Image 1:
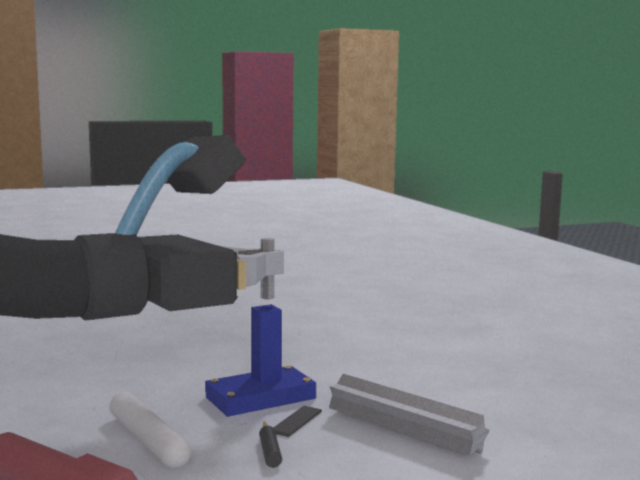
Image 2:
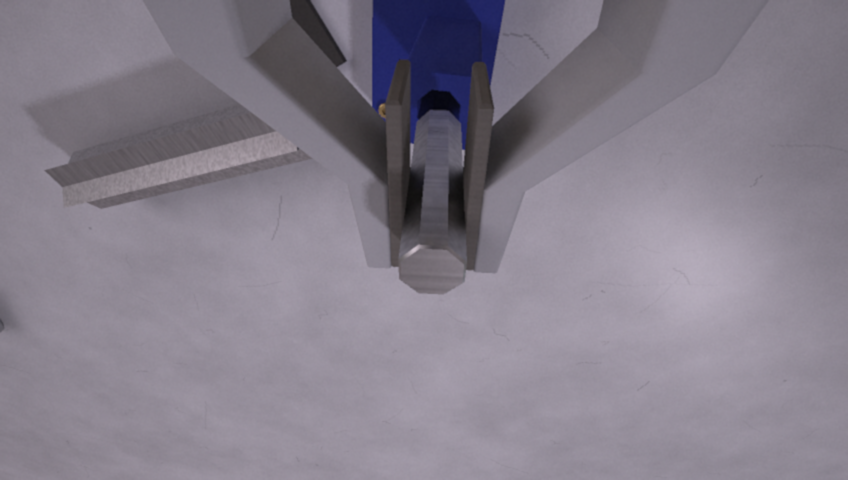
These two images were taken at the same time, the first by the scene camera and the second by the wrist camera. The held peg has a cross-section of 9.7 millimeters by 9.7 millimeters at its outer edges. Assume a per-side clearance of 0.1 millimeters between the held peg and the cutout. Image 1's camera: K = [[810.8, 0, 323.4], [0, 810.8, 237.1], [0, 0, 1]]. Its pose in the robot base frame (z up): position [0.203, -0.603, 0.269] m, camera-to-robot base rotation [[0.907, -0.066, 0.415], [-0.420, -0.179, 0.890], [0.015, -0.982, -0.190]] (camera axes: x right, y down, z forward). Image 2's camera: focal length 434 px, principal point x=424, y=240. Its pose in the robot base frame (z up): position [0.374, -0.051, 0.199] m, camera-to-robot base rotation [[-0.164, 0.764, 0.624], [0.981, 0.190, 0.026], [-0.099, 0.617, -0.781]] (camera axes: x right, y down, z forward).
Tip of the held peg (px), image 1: x=267, y=298
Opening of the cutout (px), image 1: x=266, y=308
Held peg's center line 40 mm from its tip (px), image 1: x=267, y=245
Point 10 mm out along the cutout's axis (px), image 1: x=266, y=295
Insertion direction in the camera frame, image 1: [-0.02, 0.98, 0.19]
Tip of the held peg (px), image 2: x=438, y=130
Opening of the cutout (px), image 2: x=438, y=111
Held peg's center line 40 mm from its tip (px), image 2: x=433, y=248
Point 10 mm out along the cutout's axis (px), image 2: x=435, y=129
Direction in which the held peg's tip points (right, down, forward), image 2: [0.05, -0.64, 0.76]
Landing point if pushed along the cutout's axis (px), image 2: x=440, y=117
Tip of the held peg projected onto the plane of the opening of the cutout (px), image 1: x=267, y=307
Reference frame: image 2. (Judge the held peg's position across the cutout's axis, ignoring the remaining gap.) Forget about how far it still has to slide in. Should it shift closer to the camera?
Yes
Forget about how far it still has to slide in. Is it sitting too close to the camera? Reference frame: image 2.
No
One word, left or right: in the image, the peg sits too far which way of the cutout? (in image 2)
right
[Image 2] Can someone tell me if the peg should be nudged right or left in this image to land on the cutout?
It should be nudged left.
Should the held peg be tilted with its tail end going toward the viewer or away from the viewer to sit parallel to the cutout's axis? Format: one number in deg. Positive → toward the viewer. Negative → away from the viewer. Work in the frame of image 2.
+1
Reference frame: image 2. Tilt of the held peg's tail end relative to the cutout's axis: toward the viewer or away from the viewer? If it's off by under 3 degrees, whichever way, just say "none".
none
